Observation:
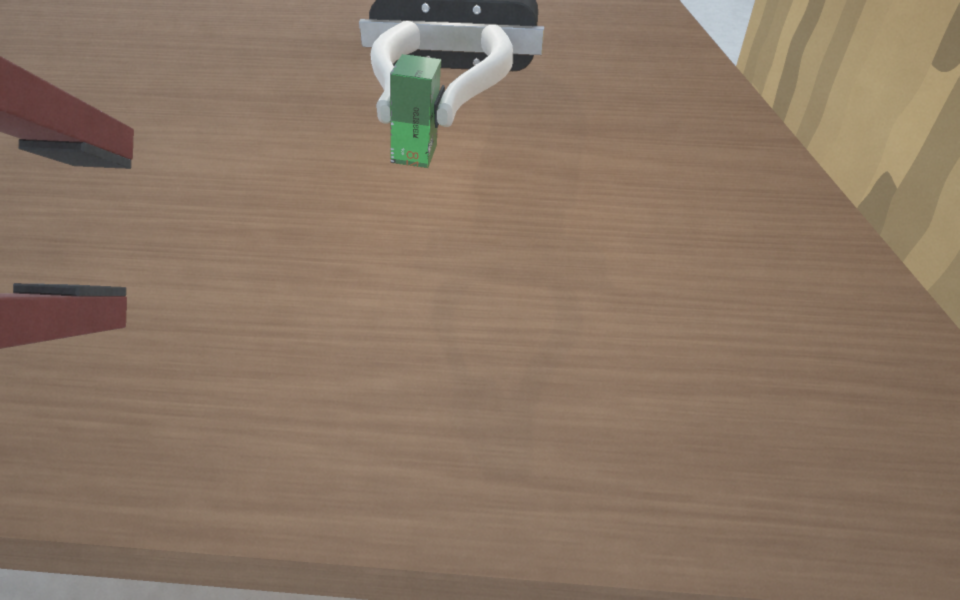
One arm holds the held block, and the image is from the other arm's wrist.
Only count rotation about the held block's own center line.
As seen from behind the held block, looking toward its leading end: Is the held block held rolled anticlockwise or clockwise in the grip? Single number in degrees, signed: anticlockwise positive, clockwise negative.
5
